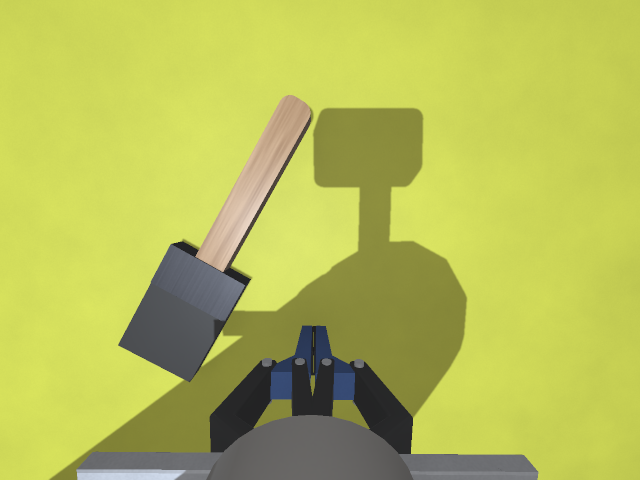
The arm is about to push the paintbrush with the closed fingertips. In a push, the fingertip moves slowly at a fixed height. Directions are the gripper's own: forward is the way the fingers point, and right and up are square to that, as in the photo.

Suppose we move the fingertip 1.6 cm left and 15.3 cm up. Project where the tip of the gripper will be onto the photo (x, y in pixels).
[289, 76]

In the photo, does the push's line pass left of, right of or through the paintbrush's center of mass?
Right of it

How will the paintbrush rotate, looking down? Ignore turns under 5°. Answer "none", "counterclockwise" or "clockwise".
counterclockwise

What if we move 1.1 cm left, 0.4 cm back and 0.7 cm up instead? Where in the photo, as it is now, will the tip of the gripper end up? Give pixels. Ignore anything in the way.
[296, 328]
